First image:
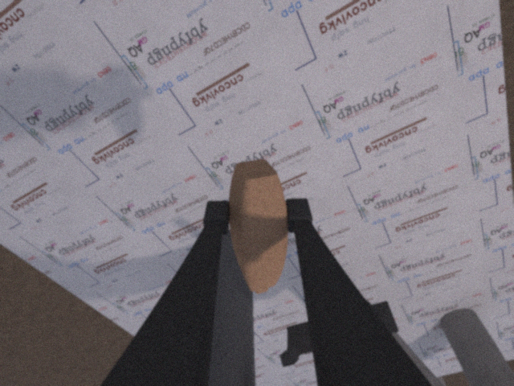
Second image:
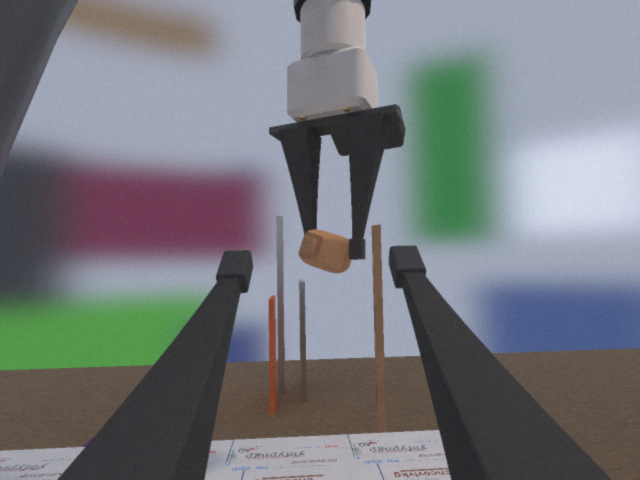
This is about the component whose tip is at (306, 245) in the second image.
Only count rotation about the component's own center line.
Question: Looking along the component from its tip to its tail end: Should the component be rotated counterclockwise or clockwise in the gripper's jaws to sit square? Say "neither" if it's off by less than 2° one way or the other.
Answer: Counterclockwise
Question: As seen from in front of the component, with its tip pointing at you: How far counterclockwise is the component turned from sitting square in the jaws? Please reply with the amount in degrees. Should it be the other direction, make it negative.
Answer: -18
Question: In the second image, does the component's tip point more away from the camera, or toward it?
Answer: Toward
